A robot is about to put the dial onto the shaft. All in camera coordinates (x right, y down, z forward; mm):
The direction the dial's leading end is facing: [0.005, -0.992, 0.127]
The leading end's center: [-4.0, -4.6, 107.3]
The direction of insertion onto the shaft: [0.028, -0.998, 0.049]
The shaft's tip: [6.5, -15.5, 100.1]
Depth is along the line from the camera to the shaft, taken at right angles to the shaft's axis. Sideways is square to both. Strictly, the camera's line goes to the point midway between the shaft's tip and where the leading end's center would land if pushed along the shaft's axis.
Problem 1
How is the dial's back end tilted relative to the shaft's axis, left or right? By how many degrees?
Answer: right, 1°
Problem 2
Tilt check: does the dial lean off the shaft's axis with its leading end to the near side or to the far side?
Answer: far side
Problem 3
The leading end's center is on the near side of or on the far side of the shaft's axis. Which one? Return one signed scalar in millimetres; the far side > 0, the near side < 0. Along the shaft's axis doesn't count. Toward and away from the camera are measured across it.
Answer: 7.7
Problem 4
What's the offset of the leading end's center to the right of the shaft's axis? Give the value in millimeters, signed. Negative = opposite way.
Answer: -10.2
